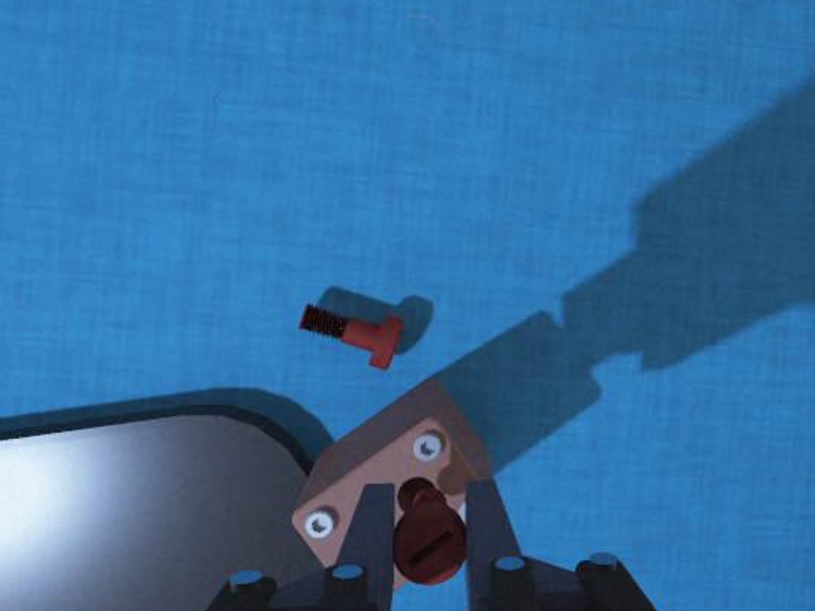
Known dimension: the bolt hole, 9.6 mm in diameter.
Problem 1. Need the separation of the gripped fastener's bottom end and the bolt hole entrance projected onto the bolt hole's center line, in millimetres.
7

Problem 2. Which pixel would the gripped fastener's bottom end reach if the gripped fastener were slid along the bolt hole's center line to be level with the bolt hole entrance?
(430, 493)

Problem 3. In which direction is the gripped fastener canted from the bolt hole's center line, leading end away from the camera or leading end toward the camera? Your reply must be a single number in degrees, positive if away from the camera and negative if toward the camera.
2

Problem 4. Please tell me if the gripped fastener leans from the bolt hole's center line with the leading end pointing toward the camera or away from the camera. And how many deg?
2 degrees away

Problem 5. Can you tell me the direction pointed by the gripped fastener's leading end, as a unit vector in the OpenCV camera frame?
[-0.14, 0.01, 0.99]

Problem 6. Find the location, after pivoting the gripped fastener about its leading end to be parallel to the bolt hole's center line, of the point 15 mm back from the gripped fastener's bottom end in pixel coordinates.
(429, 530)

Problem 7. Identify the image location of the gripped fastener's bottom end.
(430, 504)

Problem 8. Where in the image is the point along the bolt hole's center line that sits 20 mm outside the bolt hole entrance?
(415, 530)

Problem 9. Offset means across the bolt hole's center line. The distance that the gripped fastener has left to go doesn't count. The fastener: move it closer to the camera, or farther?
Farther

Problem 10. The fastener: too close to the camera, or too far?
Too close

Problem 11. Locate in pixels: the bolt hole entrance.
(417, 496)

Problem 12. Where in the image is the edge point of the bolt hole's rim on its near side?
(417, 477)

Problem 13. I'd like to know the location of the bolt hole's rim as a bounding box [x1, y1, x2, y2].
[397, 477, 437, 516]

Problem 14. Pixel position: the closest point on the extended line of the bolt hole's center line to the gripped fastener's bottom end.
(416, 507)

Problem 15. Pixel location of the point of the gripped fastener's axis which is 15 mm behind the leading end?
(430, 527)

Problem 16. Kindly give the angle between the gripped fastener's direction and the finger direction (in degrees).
2
